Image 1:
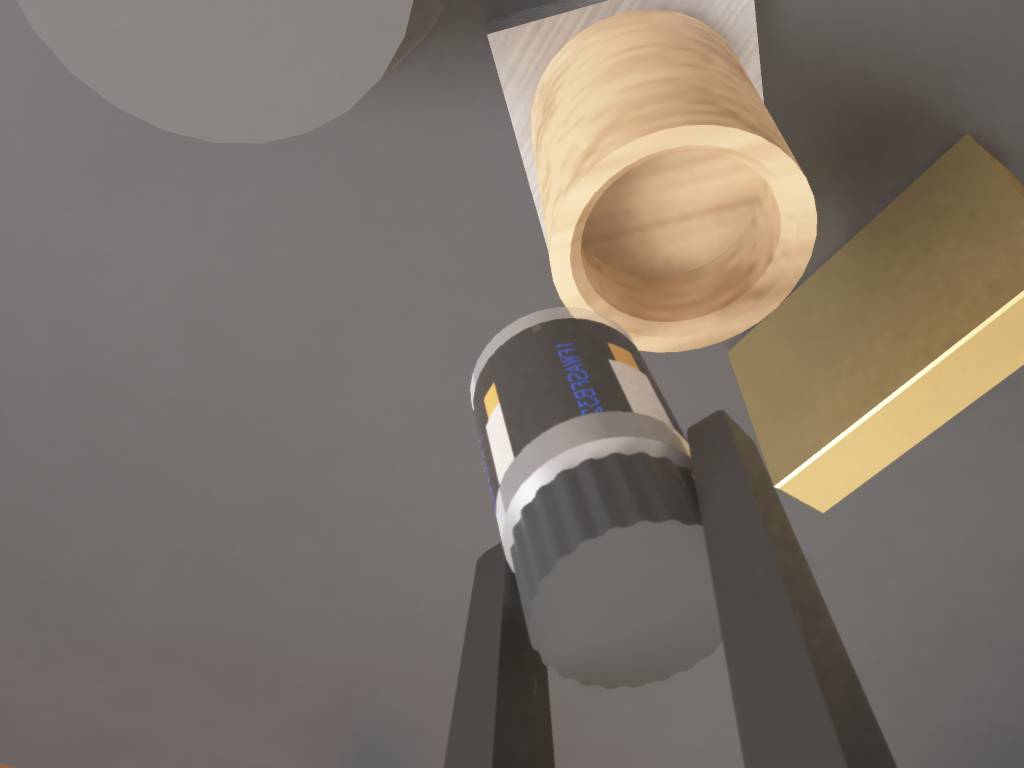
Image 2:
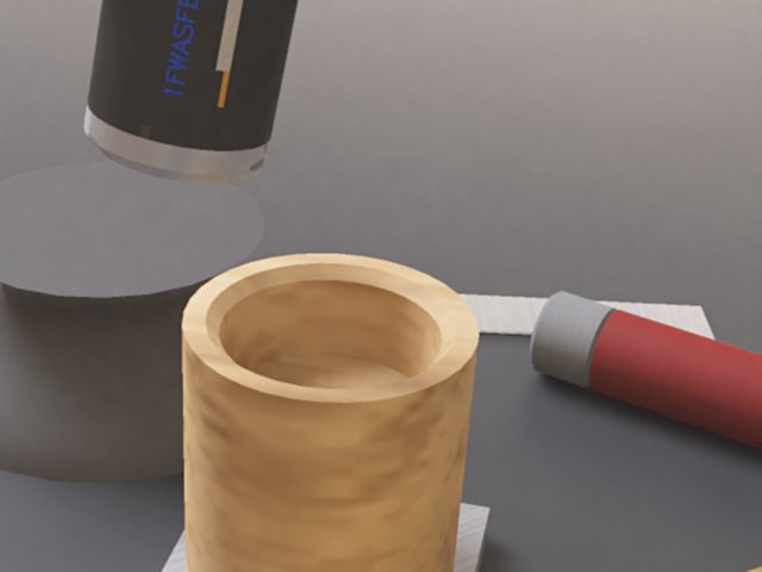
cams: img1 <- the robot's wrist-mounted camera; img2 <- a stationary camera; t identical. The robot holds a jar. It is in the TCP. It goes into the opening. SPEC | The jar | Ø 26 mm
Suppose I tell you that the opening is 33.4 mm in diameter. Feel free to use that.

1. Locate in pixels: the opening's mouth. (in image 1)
(682, 248)
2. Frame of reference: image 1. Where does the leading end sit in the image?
(554, 378)
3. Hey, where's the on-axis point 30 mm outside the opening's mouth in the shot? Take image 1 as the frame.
(721, 365)
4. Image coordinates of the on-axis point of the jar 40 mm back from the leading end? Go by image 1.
(620, 556)
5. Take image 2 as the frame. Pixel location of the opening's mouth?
(331, 321)
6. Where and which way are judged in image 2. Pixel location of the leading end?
(174, 154)
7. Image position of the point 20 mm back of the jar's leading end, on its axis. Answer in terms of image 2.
(197, 18)
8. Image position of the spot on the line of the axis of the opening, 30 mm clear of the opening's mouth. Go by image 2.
(340, 133)
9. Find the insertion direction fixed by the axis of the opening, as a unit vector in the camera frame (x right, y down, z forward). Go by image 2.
[-0.06, 0.88, 0.47]
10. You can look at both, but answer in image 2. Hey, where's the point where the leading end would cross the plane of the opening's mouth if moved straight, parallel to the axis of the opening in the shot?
(176, 299)
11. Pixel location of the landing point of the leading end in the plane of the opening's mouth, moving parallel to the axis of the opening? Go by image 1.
(542, 287)
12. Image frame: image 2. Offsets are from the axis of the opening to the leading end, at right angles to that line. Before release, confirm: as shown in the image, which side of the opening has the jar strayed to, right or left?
Left
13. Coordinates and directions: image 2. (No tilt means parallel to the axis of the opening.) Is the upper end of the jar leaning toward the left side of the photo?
No
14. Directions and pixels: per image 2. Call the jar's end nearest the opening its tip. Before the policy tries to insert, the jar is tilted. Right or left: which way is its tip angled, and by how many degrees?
Left, 10 degrees
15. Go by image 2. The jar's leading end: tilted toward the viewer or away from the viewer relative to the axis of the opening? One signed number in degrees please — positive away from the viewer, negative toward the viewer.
-5
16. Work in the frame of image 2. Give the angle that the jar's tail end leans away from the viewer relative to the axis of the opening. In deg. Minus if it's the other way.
+5
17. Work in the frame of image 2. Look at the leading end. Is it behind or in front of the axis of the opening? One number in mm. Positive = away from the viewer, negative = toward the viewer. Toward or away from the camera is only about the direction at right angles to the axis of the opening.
+6.0
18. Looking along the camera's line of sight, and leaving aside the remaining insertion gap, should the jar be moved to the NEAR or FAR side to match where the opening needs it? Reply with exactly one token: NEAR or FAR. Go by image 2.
NEAR
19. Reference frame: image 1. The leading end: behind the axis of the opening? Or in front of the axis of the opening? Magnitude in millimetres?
behind, 0.9 mm
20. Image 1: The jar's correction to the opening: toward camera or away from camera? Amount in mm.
Toward camera, 0.9 mm.
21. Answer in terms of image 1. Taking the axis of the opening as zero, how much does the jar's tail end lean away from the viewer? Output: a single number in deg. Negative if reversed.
-8
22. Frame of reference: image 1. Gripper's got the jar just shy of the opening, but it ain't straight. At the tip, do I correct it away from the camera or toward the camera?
Toward
